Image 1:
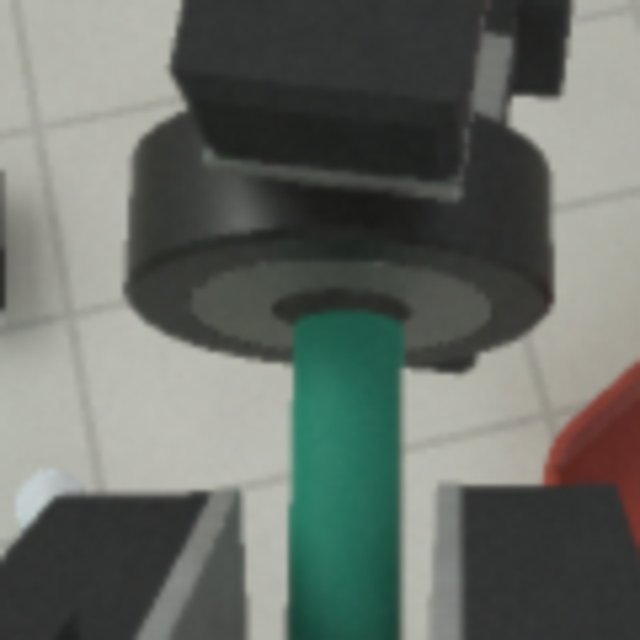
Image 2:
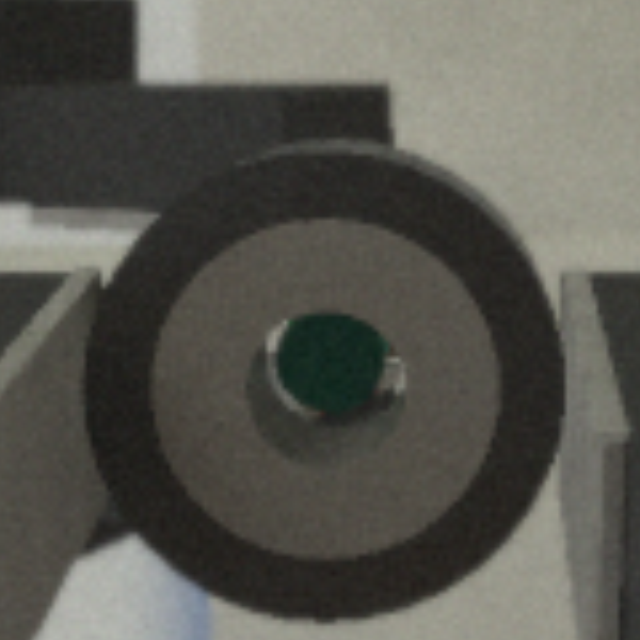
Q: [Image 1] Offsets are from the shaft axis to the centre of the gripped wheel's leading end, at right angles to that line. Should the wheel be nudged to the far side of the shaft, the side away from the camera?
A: No

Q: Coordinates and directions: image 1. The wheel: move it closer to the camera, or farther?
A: Closer

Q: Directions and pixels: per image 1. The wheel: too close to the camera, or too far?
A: Too far
